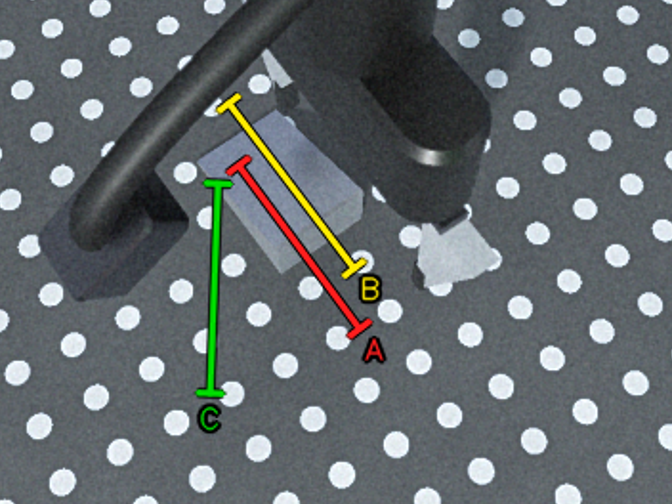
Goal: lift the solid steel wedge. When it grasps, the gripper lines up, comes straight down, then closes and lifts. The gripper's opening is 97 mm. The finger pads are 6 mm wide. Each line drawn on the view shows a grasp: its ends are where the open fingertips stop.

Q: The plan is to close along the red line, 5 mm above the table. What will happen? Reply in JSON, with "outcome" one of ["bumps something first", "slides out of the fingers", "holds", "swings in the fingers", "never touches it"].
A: {"outcome": "bumps something first"}
